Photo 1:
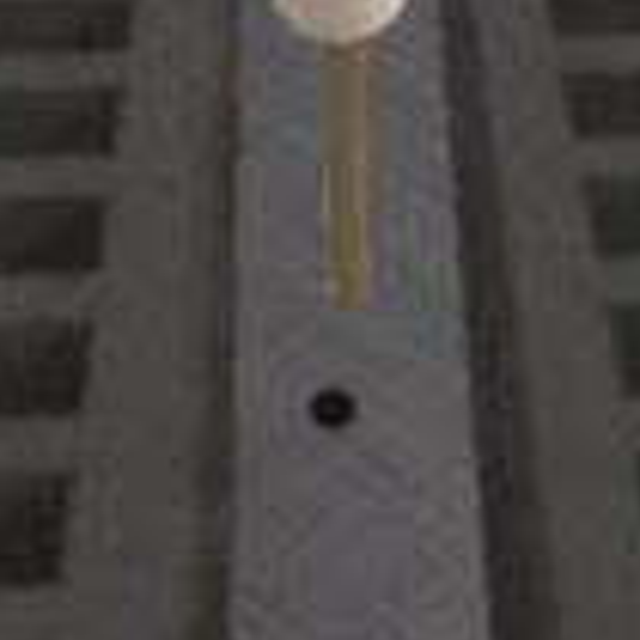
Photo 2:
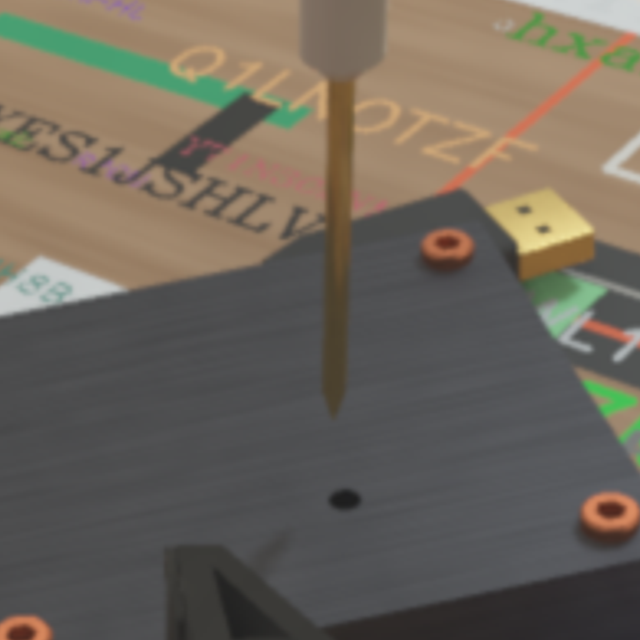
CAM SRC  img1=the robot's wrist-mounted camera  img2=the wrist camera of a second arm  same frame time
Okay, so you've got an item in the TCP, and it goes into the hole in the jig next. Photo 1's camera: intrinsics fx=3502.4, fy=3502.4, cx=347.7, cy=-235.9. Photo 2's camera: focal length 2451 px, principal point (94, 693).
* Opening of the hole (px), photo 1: (332, 408)
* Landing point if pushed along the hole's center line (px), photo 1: (349, 382)
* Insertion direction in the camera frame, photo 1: [0.00, 0.64, 0.77]
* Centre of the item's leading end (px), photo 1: (349, 317)

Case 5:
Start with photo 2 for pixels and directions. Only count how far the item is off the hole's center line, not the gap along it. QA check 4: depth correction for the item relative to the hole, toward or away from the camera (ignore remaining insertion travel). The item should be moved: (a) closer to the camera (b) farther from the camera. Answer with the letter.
a

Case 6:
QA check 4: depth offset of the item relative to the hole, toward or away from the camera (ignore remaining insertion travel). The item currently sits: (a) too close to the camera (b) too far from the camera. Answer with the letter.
b
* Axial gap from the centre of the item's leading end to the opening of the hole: 8 mm
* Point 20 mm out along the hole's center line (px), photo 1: (333, 243)
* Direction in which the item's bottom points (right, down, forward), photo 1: [0.02, 0.59, 0.81]

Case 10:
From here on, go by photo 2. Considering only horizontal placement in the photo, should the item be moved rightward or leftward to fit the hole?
It should be moved rightward.

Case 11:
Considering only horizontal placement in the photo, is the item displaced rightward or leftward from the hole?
It's displaced leftward.
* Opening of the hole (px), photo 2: (345, 499)
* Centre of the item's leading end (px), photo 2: (333, 418)

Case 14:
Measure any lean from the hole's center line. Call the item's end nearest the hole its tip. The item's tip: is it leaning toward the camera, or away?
away

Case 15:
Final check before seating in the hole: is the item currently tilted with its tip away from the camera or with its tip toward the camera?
It is tilted with its tip 3° away from the camera.

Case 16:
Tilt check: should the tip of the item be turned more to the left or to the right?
right
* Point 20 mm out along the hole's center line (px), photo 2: (341, 326)
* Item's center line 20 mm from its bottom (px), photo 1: (344, 160)
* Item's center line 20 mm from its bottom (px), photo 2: (337, 243)
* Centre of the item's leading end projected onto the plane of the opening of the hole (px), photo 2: (335, 487)

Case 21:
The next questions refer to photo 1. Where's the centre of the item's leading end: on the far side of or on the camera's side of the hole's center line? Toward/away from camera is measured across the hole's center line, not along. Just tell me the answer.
Far side

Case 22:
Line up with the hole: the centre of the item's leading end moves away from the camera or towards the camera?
Towards
